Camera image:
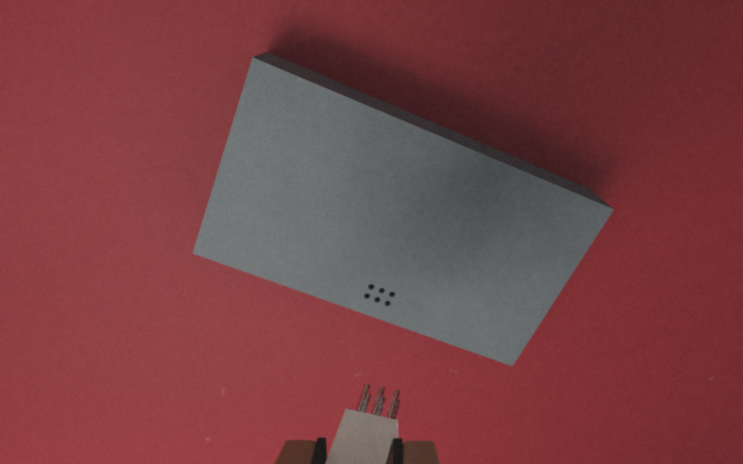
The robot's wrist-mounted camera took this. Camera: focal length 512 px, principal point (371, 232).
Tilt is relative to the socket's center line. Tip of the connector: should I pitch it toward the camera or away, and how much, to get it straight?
Away, 14°

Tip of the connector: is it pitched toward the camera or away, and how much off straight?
Toward, 14°

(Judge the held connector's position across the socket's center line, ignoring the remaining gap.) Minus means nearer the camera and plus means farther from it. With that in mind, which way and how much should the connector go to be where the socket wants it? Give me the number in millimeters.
+1.1 mm

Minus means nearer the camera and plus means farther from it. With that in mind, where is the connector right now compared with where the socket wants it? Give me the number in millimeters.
-1.1 mm

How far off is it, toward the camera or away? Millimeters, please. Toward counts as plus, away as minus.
+1.1 mm

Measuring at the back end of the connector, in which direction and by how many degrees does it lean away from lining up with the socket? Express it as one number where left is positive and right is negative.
+17°

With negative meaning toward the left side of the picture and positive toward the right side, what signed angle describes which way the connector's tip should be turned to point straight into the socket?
-17°

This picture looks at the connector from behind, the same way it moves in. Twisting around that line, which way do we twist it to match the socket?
Clockwise.

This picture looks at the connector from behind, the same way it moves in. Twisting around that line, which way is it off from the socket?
Counterclockwise.

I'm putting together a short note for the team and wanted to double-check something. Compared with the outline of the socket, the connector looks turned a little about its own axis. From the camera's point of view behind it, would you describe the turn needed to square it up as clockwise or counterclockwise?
Clockwise
